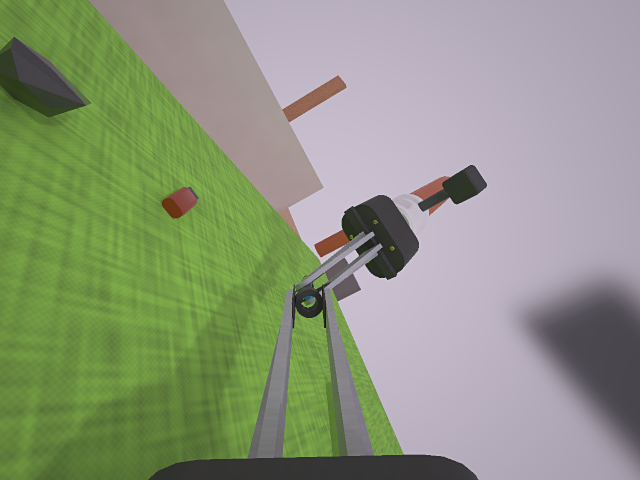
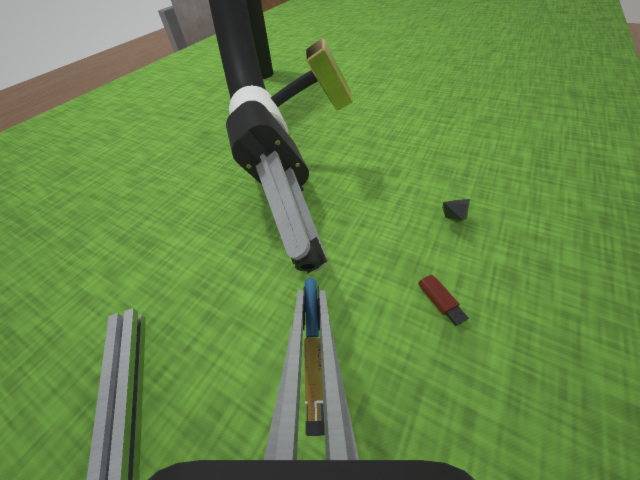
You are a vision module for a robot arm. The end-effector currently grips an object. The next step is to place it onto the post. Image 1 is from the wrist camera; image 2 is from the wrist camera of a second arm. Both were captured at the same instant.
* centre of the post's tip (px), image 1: (307, 294)
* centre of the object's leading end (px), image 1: (308, 299)
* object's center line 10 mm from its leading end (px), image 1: (309, 302)
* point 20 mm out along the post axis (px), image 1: (307, 299)
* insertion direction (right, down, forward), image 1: [-0.01, 0.02, 1.00]
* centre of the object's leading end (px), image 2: (307, 266)
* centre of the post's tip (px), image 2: (310, 279)
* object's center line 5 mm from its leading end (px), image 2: (307, 260)
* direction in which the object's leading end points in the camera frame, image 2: [0.08, 0.89, -0.46]
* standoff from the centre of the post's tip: 10.6 mm
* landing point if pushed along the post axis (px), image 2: (308, 280)
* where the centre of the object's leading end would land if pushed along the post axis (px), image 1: (308, 297)
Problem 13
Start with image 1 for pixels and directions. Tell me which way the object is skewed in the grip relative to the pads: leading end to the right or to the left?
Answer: left
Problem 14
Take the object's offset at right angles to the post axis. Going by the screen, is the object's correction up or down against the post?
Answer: The correction is up on the screen.
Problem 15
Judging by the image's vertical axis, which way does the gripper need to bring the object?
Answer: Up
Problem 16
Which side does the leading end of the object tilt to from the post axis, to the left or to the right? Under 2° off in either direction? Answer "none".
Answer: left
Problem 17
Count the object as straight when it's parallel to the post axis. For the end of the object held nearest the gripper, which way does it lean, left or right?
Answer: right
